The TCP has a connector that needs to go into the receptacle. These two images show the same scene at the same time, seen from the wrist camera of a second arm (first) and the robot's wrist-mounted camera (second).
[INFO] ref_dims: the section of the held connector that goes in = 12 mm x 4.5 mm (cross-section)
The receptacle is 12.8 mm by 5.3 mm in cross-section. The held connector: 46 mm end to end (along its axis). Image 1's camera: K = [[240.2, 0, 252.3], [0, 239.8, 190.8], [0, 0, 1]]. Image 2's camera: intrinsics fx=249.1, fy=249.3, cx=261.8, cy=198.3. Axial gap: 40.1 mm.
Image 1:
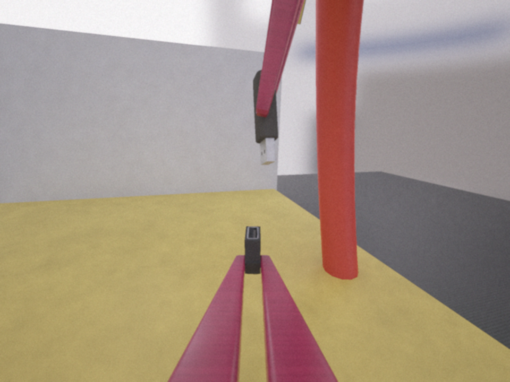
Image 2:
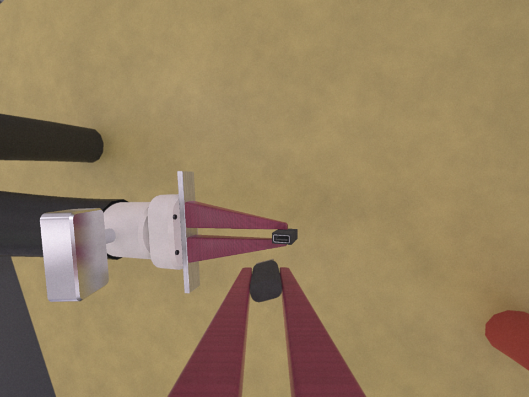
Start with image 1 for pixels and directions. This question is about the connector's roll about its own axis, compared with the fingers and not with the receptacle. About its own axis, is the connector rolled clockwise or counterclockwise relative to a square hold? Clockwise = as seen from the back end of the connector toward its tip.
Counterclockwise

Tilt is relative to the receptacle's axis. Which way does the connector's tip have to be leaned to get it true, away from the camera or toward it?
Away

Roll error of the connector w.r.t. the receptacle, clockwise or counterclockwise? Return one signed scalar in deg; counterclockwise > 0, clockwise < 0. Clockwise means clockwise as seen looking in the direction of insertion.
15

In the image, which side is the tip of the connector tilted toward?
Right

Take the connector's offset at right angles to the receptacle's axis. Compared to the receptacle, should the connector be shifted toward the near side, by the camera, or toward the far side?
Toward the near side, 1.3 mm.
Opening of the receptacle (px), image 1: [252, 232]
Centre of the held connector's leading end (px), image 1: [267, 163]
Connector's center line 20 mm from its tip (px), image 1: [265, 125]
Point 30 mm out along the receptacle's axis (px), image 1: [252, 182]
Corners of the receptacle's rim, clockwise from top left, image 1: [248, 227], [257, 227], [257, 238], [247, 238]
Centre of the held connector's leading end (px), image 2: [265, 264]
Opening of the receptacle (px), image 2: [281, 238]
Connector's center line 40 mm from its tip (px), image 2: [265, 286]
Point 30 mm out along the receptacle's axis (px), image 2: [268, 248]
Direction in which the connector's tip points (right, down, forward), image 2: [0.01, -0.02, 1.00]
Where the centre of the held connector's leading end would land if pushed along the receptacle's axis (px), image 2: [282, 248]
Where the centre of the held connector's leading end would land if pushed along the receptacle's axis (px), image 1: [266, 231]
